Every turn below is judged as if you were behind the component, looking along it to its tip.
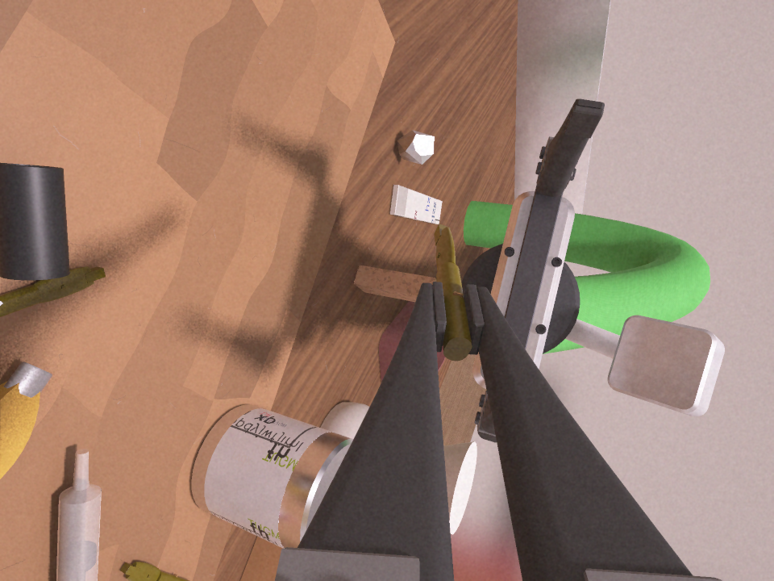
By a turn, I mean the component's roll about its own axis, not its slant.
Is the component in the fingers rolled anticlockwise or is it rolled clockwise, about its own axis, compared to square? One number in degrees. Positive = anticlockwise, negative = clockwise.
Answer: -16
